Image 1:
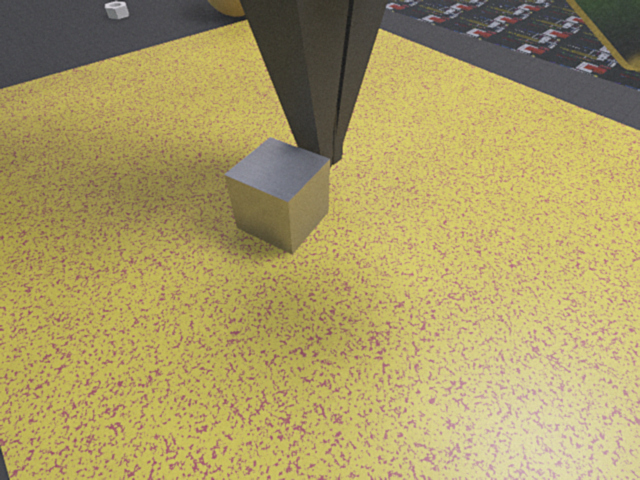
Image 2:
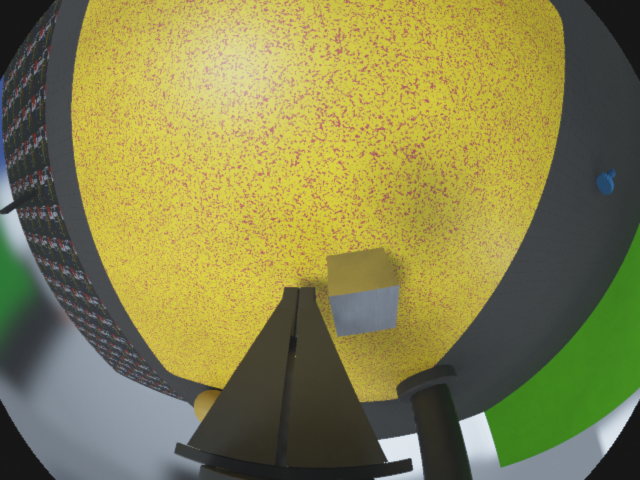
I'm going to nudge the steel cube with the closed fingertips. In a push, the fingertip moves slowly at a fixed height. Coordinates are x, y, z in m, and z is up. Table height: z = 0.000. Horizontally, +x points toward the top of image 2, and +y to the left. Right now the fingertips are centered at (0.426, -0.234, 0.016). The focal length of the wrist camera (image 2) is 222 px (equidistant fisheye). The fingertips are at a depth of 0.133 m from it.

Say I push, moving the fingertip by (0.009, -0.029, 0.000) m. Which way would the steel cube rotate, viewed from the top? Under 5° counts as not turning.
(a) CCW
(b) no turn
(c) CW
c
